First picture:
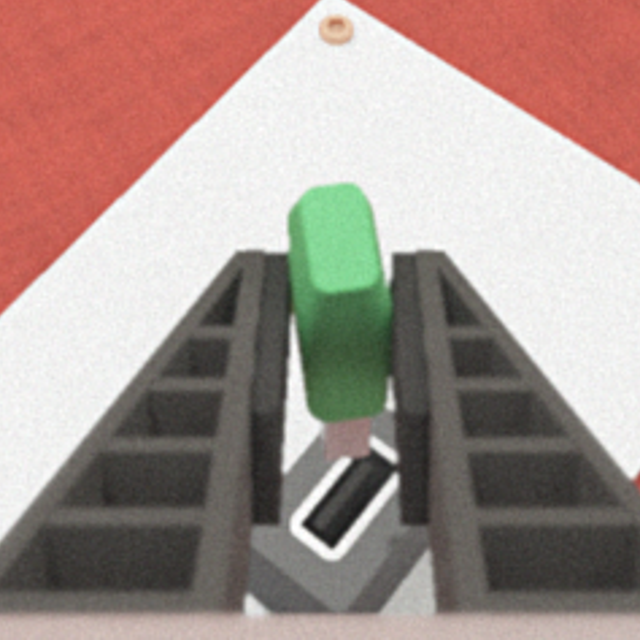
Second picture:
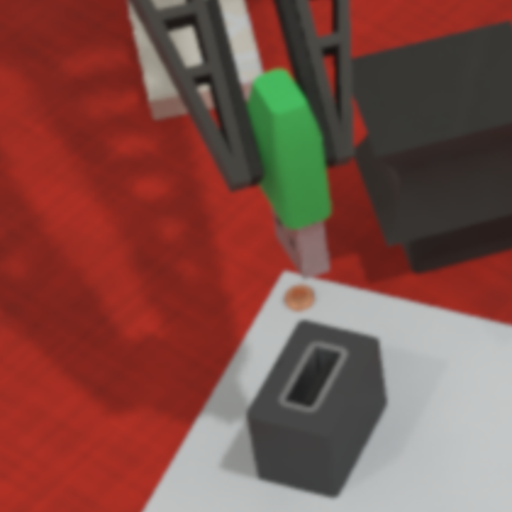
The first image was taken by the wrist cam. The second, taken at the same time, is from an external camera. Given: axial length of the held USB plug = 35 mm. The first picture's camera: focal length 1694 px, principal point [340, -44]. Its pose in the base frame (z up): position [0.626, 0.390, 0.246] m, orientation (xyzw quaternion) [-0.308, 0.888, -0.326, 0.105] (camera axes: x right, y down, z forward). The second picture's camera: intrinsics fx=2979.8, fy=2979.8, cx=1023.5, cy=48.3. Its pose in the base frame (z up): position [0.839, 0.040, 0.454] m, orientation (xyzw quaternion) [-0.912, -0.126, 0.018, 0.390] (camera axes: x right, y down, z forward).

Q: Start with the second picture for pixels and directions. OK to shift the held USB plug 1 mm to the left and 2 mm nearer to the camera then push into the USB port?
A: Not yet. Swing the held USB plug's rear end 3.4 deg nearer to the camera, pivoting on its lower end. Twist it 46.6 deg clockwise, as seen from its rear end. Then make that move, and push it straight in.

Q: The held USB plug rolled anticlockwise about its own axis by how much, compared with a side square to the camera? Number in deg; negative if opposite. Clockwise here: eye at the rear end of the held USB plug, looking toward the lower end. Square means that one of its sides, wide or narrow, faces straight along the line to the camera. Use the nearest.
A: 16.7

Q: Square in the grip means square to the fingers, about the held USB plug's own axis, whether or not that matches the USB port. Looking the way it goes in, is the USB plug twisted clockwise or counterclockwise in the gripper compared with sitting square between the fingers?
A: It's twisted counterclockwise in the gripper.

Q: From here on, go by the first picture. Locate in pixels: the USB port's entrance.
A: [349, 496]

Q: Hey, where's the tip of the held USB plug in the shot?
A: [339, 400]

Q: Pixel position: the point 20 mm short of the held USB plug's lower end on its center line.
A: [338, 313]

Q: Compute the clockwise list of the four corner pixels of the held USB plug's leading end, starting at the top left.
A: [308, 347], [352, 341], [370, 455], [325, 462]

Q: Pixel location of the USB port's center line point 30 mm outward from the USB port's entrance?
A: [355, 374]

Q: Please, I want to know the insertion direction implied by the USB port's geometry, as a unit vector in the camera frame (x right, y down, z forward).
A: [-0.01, 0.64, 0.77]

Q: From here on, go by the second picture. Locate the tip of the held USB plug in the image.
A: [302, 253]

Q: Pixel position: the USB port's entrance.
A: [313, 376]

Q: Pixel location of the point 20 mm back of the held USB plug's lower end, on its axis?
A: [289, 162]

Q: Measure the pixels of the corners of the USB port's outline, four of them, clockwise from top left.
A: [314, 345], [342, 352], [312, 408], [283, 401]

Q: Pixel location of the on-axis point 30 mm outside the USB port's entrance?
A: [294, 257]

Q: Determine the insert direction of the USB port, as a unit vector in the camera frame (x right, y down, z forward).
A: [-0.07, 0.72, 0.70]

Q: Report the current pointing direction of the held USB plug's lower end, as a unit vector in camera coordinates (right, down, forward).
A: [-0.05, 0.76, 0.65]

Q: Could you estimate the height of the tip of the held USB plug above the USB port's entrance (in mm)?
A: 28

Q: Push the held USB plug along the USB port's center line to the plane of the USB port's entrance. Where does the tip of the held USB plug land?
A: [320, 365]

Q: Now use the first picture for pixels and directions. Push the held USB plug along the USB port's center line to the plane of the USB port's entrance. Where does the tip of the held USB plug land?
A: [335, 512]

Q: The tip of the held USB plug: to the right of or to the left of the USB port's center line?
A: left

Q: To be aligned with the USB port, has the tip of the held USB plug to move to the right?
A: yes

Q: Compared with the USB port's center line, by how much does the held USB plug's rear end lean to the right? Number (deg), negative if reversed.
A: -0.7
